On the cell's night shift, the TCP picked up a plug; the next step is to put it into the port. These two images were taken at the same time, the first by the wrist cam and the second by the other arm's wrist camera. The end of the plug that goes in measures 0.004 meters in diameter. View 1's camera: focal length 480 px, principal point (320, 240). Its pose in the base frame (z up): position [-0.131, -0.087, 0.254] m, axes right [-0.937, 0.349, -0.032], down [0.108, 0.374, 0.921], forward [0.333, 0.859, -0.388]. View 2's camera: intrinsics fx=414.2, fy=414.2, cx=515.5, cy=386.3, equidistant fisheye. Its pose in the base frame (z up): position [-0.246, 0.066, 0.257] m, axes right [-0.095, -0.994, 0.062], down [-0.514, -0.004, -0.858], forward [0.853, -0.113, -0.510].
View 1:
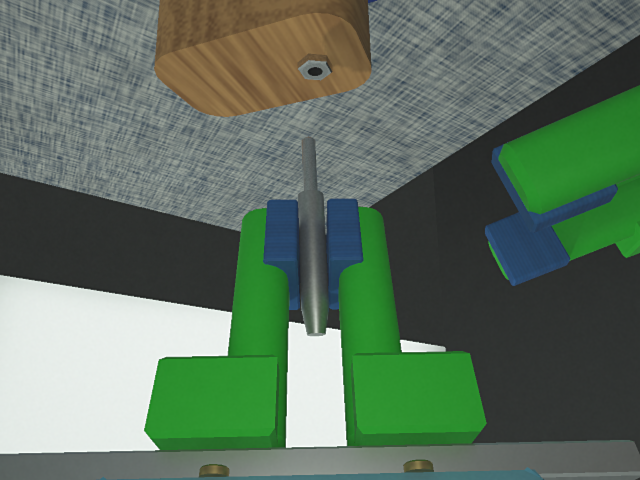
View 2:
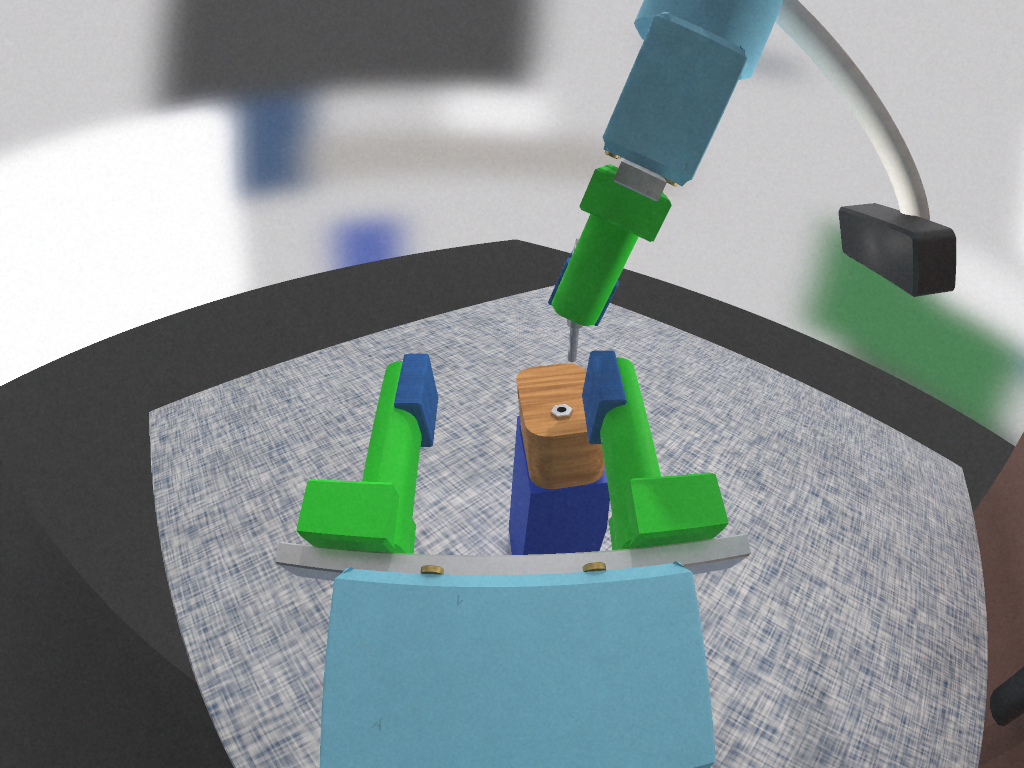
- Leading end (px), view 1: (308, 139)
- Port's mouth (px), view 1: (315, 71)
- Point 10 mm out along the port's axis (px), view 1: (315, 100)
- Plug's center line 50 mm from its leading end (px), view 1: (315, 310)
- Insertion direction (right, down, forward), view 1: [-0.02, -0.97, 0.26]
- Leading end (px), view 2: (571, 360)
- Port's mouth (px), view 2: (561, 409)
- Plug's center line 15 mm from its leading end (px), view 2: (574, 331)
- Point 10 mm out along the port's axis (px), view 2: (561, 392)
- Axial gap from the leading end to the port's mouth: 25.6 mm
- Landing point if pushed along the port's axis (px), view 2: (572, 407)
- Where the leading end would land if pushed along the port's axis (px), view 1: (307, 62)
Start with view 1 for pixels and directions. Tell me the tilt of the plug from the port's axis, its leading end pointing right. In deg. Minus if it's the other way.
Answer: -1
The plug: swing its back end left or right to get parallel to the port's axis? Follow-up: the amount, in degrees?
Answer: Left, 1 degree
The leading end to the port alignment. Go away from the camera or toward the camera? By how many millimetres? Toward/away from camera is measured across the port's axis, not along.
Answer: Away, 4.8 mm
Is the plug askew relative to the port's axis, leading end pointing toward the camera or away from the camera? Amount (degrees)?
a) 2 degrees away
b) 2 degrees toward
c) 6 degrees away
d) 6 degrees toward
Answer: c
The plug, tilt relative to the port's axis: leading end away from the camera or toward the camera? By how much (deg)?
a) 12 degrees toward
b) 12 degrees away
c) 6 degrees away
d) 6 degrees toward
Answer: c
